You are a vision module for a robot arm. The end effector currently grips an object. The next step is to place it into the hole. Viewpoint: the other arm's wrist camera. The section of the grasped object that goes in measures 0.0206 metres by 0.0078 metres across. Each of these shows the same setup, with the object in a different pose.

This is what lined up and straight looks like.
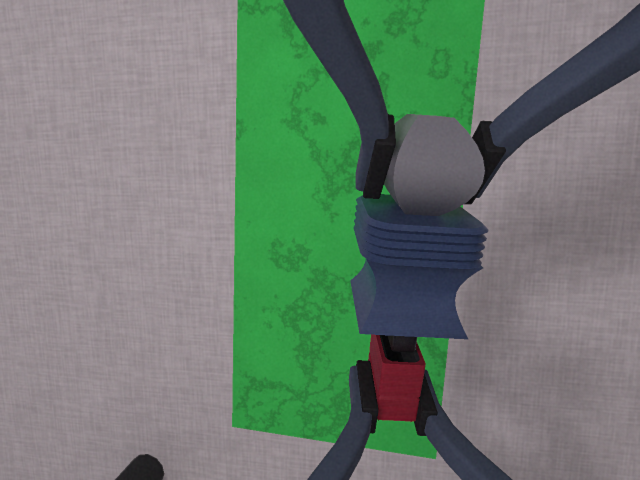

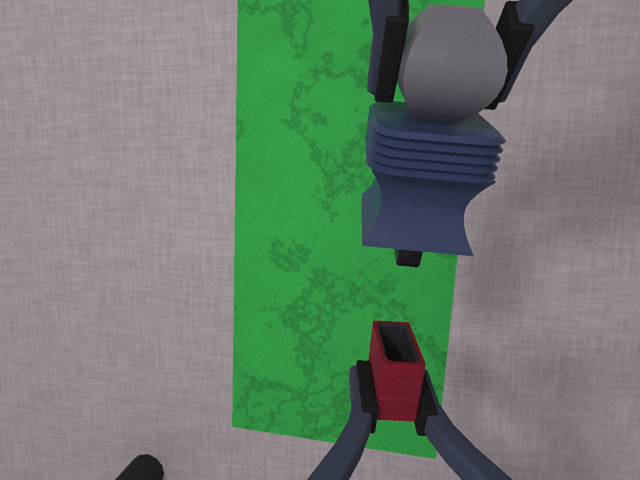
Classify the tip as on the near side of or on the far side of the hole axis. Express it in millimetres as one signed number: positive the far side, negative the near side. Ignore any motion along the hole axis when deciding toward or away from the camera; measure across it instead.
9

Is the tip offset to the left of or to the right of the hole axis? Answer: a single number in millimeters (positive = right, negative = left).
-2

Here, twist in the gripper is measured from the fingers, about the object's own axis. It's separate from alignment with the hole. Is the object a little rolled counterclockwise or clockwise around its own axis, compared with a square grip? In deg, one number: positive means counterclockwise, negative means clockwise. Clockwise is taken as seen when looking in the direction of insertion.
0

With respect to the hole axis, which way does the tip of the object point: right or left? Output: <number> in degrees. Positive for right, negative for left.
-3

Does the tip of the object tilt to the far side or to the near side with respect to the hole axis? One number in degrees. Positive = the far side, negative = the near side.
11
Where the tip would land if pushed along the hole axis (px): [394, 327]
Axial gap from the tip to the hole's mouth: 30 mm

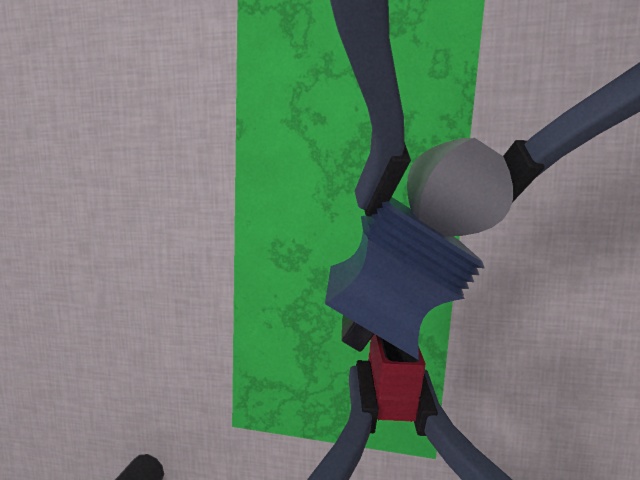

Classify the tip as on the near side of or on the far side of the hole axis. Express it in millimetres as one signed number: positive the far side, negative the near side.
-4

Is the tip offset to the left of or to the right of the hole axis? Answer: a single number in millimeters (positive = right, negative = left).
-16

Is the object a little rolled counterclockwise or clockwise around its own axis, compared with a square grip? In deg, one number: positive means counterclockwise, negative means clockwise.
-20

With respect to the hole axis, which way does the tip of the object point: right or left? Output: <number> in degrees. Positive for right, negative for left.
-27

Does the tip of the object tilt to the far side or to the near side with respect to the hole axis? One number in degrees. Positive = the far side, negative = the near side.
-8
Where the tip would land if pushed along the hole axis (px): [350, 339]
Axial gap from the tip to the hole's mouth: 3 mm
